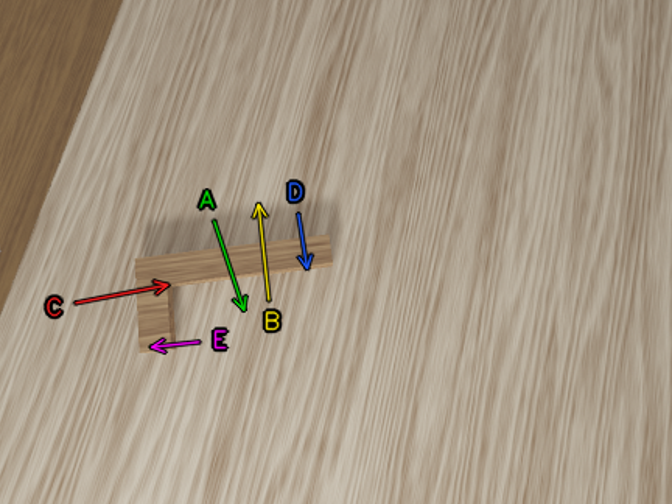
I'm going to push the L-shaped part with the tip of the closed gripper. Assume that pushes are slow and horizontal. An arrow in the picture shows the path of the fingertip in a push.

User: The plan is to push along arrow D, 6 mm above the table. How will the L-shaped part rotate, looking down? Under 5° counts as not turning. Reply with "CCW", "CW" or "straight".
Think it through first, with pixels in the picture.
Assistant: The push goes from [298, 213] to [307, 268].
In the picture, it goes mostly down.
The center of mass is at [216, 275].
The push's line passes right of the center of mass.
Pushing down, right of the center of mass, turns it clockwise.
Answer: CW
